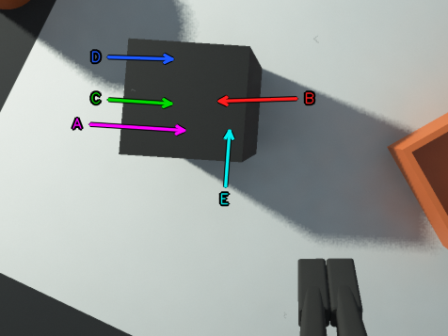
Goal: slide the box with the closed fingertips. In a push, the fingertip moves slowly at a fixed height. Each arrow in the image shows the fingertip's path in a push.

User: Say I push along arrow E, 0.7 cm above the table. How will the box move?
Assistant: It slides, and turns counterclockwise by about 10° (seen from above).
